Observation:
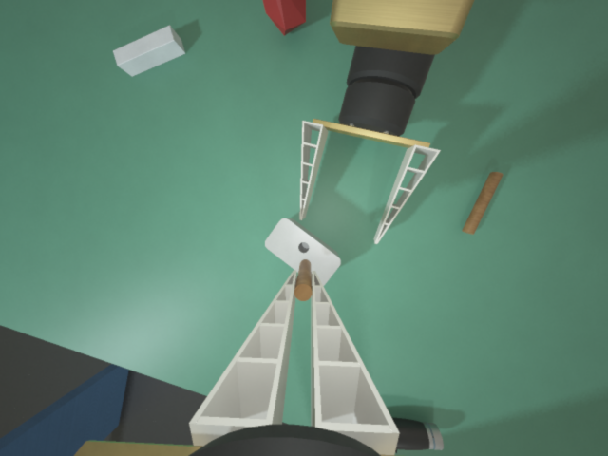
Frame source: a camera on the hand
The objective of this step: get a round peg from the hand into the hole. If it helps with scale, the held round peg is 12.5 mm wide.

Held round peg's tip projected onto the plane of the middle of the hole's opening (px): (306, 261)

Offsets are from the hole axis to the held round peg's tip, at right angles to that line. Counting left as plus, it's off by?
-3.7 mm

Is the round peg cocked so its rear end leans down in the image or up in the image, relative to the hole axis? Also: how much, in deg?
1.2 degrees down

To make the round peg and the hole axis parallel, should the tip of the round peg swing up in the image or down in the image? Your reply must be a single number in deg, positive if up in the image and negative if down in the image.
-1.2
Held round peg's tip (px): (305, 264)

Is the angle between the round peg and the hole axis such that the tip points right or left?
Left
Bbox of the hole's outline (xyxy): [298, 242, 309, 253]

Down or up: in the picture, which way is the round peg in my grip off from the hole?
down
